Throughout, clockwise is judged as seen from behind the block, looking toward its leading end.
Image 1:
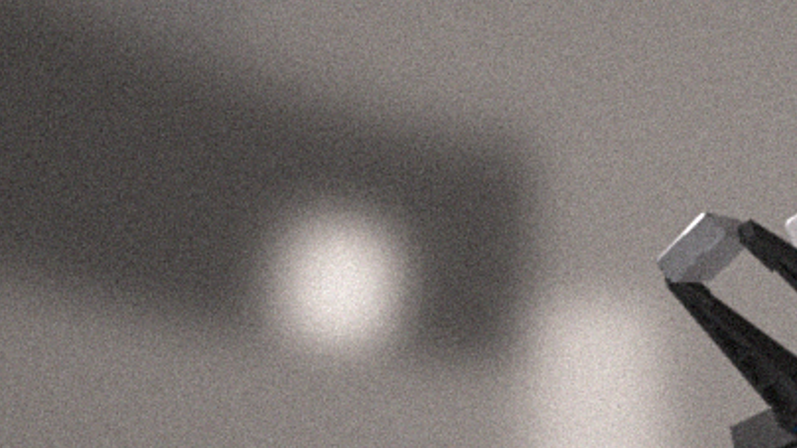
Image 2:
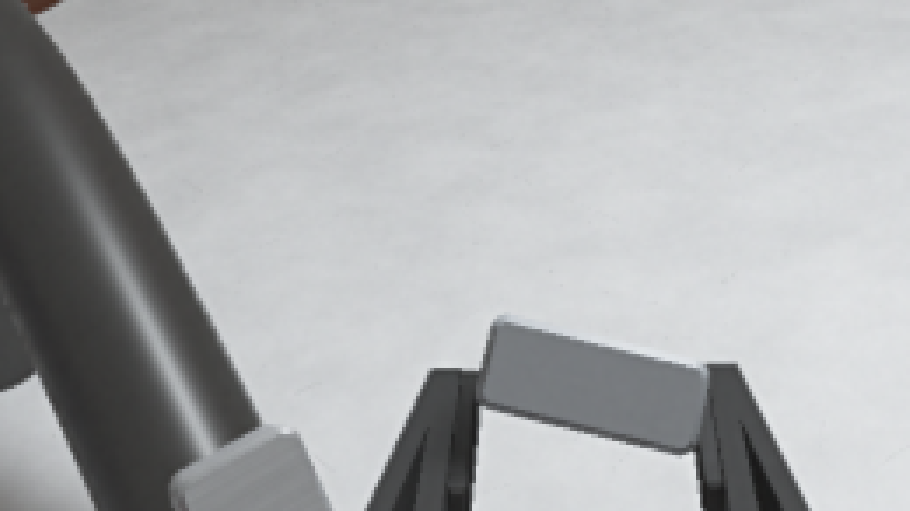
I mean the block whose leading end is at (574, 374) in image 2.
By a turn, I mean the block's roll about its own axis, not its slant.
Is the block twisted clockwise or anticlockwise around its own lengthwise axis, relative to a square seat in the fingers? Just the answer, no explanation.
Clockwise
